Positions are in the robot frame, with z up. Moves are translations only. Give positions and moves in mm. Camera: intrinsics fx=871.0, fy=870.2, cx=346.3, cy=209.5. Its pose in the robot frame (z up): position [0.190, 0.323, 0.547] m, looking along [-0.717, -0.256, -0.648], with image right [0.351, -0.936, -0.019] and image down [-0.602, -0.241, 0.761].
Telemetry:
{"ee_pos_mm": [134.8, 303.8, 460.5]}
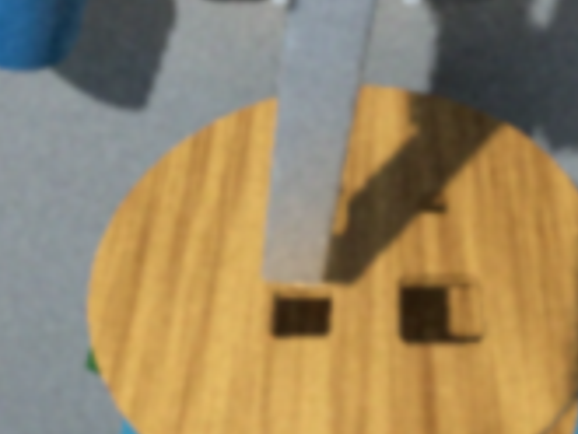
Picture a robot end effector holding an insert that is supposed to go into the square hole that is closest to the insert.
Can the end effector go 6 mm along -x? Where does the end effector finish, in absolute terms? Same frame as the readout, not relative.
[128.8, 303.8, 460.5]
